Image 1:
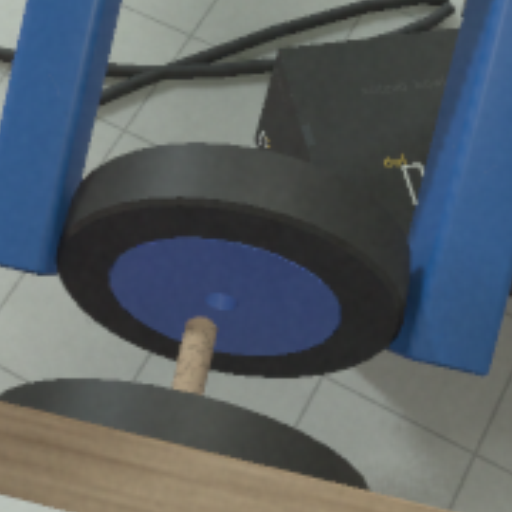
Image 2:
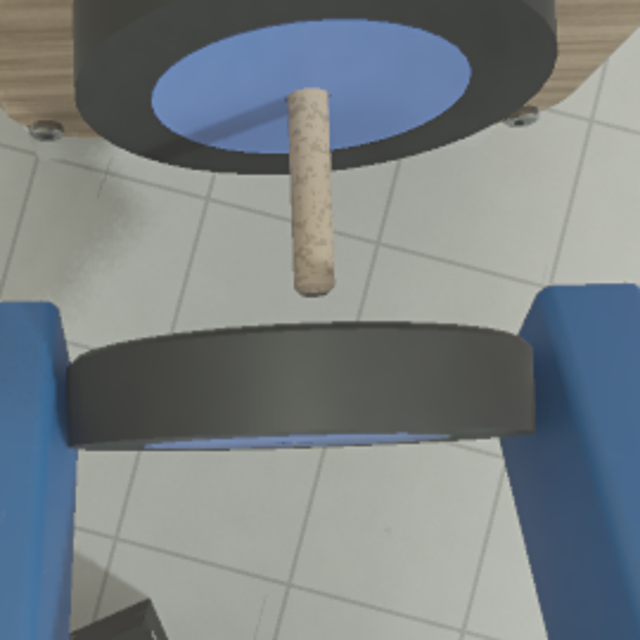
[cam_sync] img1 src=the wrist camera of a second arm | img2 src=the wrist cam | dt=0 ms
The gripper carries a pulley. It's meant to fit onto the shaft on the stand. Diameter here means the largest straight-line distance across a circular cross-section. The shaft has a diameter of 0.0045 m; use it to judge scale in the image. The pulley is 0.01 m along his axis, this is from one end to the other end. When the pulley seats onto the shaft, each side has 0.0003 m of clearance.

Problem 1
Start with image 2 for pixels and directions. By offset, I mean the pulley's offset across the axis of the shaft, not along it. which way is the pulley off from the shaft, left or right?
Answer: left
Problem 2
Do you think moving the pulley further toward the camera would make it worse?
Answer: No
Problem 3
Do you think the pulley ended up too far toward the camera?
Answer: No
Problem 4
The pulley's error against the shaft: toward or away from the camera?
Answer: Away
